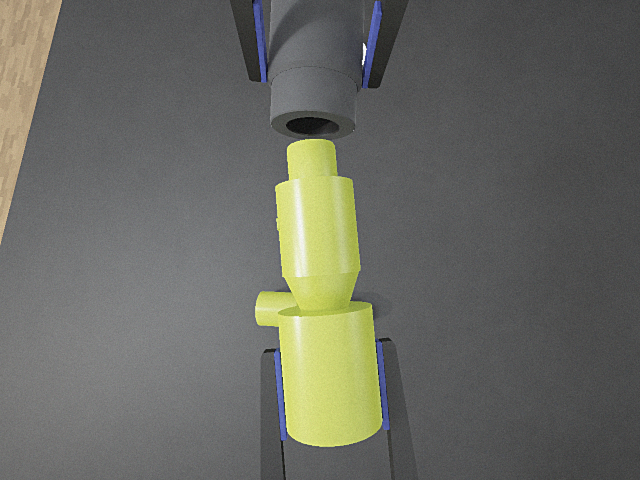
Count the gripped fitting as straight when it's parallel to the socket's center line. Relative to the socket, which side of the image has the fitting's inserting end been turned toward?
Left

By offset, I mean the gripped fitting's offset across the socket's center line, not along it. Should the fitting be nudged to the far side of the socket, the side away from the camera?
Yes
